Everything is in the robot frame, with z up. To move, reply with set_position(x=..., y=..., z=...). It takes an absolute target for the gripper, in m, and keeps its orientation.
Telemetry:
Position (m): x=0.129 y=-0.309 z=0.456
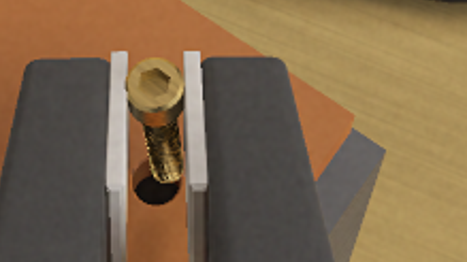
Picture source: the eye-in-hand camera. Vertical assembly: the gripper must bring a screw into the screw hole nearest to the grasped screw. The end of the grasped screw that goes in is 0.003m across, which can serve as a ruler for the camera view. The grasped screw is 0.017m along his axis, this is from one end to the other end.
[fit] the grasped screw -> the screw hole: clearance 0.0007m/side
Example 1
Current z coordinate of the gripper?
0.456 m

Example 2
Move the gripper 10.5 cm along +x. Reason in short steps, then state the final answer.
Now at x=0.129 y=-0.309 z=0.456
Move by x=0.105 y=0.000 z=0.000
x: 0.129 + 0.105 = 0.234
y: -0.309 + 0.000 = -0.309
z: 0.456 + 0.000 = 0.456
Answer: set_position(x=0.234, y=-0.309, z=0.456)
